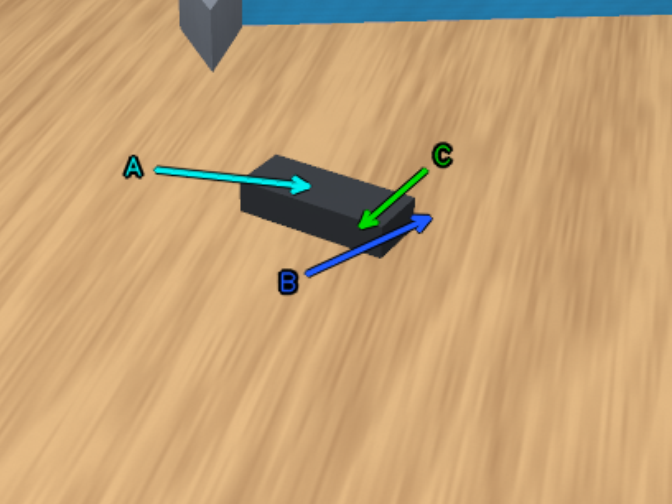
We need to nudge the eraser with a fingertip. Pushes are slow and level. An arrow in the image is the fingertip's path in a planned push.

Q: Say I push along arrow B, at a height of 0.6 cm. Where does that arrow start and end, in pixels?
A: From [308, 273] to [428, 218]

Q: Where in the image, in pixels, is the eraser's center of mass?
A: [326, 204]

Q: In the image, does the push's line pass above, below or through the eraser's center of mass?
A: Below it

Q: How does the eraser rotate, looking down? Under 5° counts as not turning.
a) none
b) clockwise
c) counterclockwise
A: c
